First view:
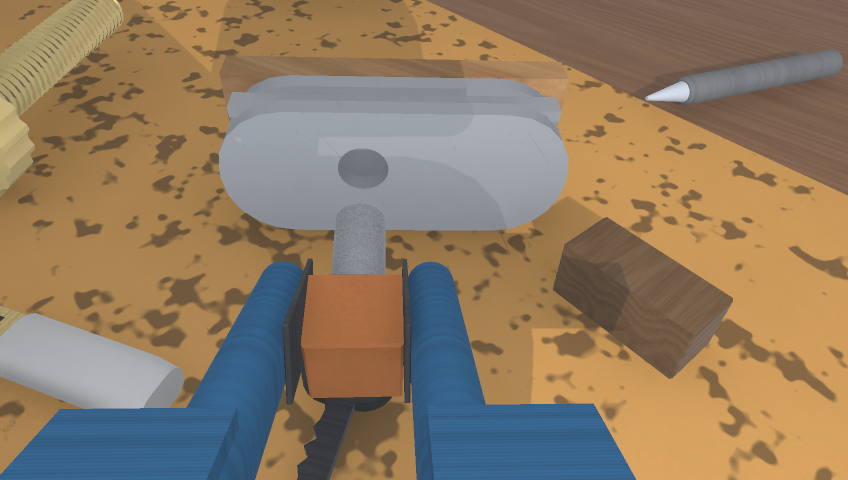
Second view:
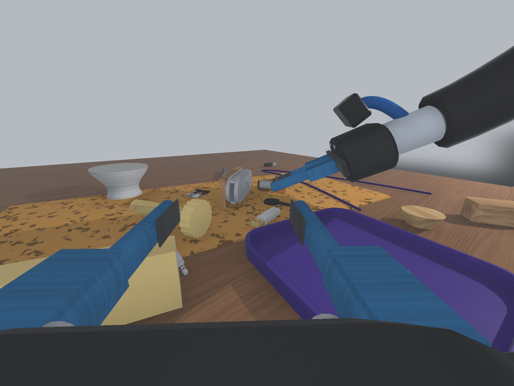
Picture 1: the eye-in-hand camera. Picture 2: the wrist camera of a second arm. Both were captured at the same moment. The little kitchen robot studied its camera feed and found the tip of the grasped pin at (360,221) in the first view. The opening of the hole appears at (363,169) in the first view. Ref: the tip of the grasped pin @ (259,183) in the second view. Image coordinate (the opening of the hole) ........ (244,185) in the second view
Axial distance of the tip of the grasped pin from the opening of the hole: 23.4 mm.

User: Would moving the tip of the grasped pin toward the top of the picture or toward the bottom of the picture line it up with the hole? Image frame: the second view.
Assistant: Down
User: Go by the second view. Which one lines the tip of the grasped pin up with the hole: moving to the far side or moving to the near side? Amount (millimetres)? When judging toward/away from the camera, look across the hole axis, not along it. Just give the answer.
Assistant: Far side, 1 mm
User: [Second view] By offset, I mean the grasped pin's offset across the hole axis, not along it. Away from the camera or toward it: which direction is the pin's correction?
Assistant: Away from the camera.
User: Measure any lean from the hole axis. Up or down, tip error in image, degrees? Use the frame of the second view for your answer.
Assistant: Up 2°
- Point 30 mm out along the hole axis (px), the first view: (358,254)
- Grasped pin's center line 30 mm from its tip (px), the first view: (355,336)
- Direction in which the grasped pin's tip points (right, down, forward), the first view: [-0.04, -0.72, 0.69]
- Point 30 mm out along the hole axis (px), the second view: (264,186)
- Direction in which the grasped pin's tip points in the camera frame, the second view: [-0.98, -0.12, 0.15]
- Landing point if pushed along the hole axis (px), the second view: (244,182)
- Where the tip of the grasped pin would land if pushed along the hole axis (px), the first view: (364,158)
